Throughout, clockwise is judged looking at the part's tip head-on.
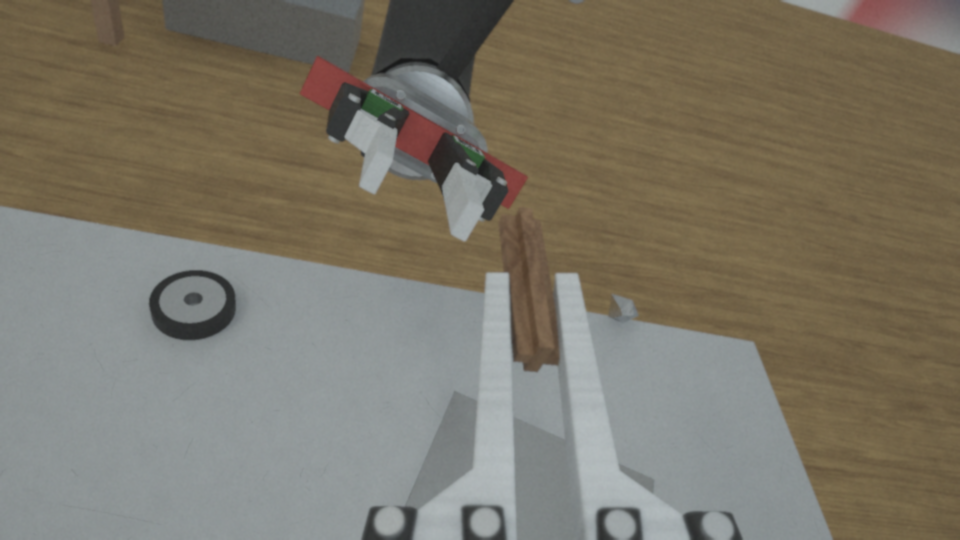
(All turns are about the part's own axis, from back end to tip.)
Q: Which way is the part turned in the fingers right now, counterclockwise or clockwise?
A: counterclockwise
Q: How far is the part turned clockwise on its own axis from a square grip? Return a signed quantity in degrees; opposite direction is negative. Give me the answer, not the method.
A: -15.6
